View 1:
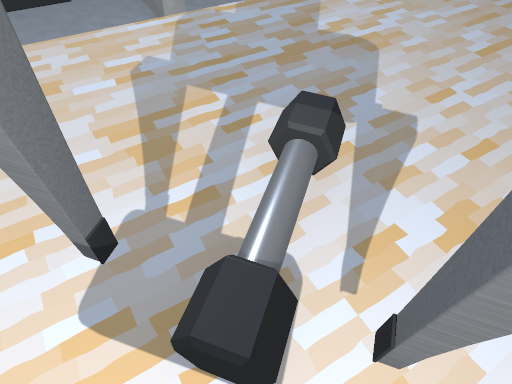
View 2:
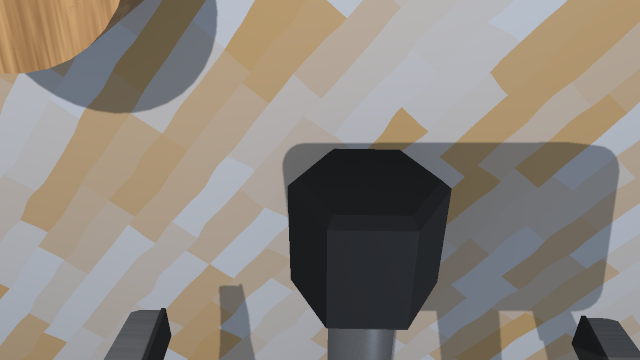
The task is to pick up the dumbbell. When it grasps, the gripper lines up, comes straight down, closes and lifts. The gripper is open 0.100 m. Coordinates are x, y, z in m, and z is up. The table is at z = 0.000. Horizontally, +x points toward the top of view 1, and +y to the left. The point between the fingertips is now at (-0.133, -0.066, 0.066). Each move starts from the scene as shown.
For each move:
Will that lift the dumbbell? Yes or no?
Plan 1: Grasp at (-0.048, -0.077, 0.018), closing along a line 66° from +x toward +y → Yes
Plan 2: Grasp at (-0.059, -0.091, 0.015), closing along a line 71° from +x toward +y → Yes
